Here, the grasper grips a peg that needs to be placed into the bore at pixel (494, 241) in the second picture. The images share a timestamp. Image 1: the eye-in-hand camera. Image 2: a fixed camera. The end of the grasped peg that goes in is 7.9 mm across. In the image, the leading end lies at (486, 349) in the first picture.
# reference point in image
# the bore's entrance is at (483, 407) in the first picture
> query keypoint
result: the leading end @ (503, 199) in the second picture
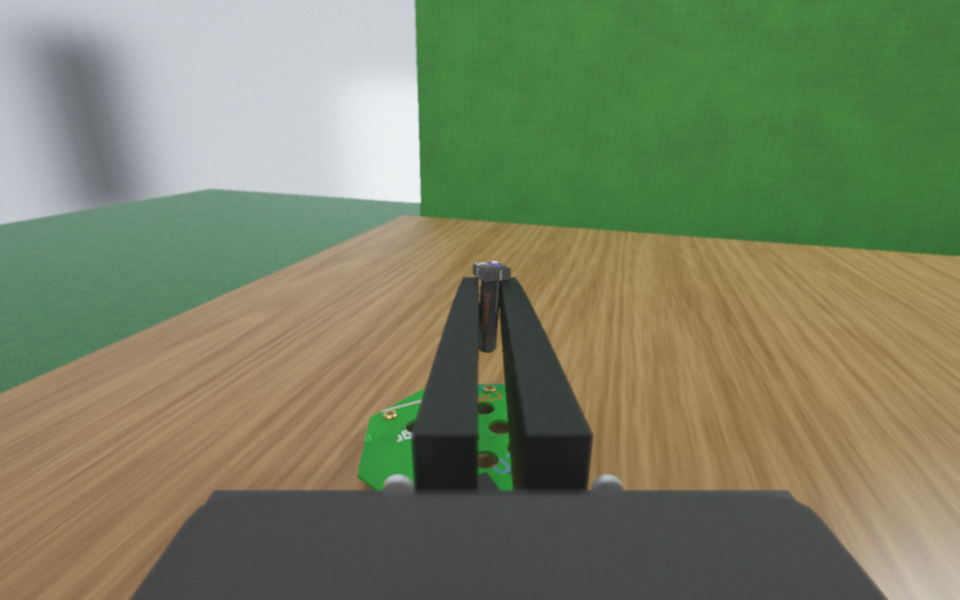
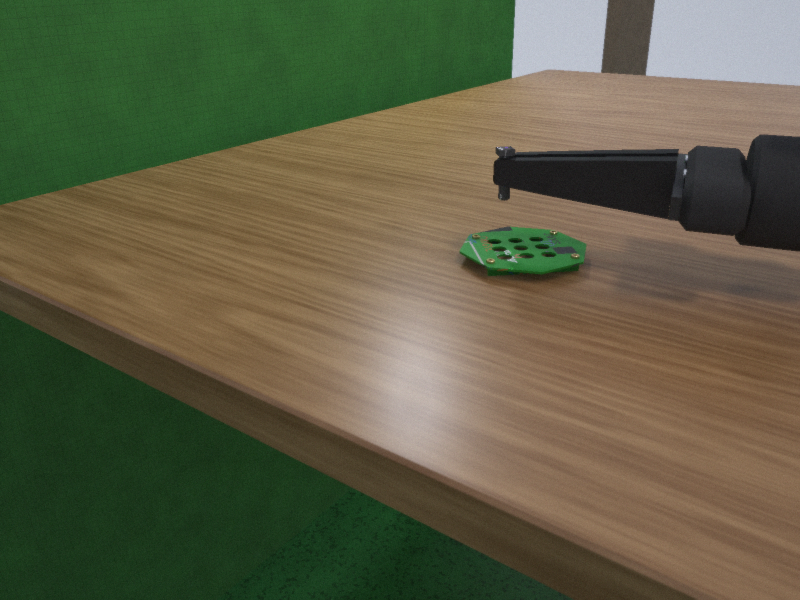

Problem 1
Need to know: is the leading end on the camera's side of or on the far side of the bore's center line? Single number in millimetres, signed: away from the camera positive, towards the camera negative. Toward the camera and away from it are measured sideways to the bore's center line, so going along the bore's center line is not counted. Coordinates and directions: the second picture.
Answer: -1
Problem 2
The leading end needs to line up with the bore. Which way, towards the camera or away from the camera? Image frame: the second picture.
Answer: away
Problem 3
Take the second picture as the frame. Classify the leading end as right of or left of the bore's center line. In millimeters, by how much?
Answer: right, 5 mm
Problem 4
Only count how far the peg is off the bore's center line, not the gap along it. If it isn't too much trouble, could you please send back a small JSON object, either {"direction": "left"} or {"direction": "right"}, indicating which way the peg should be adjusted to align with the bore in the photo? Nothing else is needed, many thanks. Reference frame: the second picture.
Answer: {"direction": "left"}
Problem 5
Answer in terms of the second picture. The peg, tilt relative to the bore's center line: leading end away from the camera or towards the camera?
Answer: towards
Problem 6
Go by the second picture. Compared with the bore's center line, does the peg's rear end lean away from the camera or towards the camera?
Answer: away
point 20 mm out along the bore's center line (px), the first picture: (484, 367)
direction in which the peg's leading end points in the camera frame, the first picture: [-0.06, 0.94, 0.33]
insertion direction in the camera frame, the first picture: [-0.02, 0.93, 0.36]
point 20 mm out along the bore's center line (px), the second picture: (495, 214)
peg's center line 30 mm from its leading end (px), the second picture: (505, 155)
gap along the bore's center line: 31 mm
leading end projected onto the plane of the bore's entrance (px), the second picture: (501, 242)
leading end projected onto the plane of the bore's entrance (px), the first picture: (484, 415)
